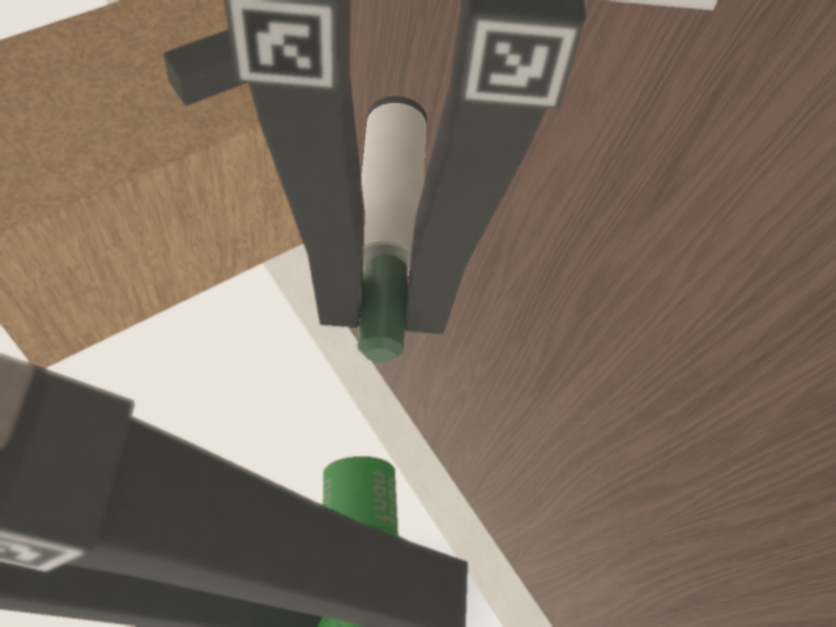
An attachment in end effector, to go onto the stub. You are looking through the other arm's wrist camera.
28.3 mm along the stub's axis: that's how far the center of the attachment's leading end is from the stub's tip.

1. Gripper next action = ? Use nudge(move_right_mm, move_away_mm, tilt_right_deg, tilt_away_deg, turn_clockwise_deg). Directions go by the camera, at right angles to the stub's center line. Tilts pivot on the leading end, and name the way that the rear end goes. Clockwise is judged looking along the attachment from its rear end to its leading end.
nudge(2.9, -5.0, -5, 5, 0)
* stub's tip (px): (380, 355)
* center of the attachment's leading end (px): (359, 471)
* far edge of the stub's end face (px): (379, 362)
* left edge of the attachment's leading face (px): (322, 471)
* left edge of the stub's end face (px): (364, 354)
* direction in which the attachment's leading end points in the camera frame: [-0.06, -0.81, 0.58]
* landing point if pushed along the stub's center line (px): (367, 364)
